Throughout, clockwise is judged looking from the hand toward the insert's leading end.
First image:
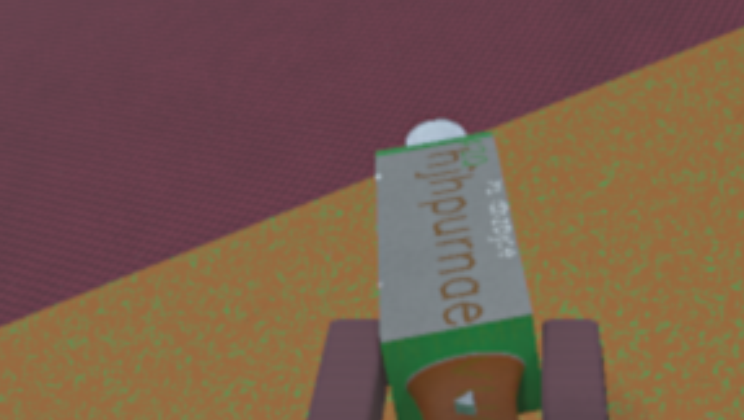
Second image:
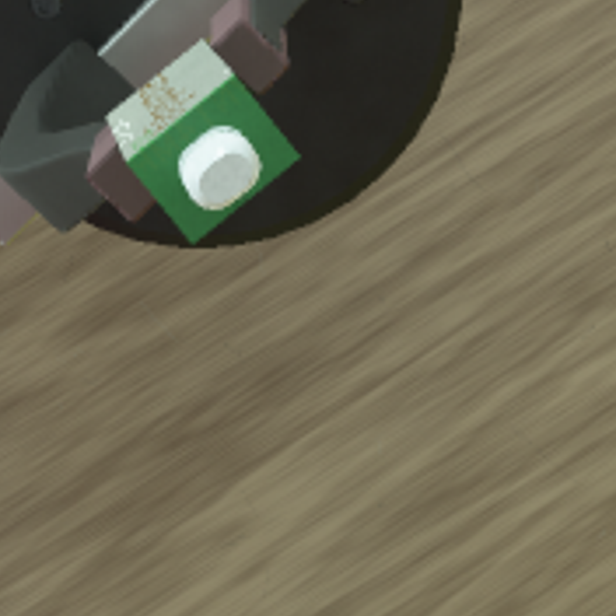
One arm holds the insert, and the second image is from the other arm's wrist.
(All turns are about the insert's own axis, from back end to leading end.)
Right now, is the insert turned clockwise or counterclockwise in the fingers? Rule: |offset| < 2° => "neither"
counterclockwise
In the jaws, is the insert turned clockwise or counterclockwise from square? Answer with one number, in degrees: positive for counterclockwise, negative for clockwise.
8
